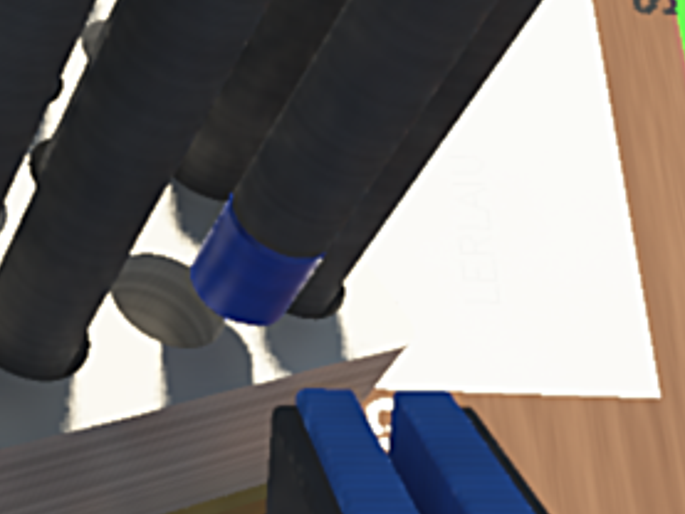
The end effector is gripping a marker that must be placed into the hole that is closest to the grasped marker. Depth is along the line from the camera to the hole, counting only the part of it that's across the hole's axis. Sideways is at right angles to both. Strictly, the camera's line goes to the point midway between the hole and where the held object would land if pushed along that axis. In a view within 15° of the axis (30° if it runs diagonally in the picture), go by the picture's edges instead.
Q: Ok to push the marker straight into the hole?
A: No. Shift the marker 7.0 mm left and 2.6 mm away from the camera. Then guide it straight in.
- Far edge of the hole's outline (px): [189, 265]
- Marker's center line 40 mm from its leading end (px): [387, 52]
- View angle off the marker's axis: 51°
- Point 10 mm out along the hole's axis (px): [197, 248]
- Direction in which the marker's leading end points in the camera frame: [-0.34, 0.61, 0.72]
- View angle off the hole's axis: 49°
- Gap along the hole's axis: 9.3 mm
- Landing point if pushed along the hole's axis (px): [205, 337]
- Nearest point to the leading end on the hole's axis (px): [195, 252]
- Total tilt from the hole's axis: 0°
